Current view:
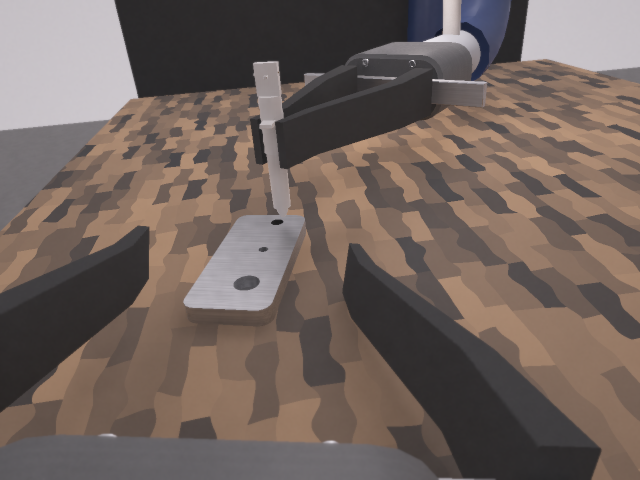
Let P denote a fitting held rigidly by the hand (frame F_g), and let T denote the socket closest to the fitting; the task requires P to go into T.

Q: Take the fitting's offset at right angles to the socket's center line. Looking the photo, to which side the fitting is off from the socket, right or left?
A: Right
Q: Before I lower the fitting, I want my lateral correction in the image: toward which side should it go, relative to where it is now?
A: The left.
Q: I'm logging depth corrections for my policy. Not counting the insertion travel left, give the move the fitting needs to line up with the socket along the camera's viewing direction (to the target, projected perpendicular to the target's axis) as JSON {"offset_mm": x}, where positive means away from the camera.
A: {"offset_mm": 2.2}
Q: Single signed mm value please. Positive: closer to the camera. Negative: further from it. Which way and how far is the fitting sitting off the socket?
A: 2.2
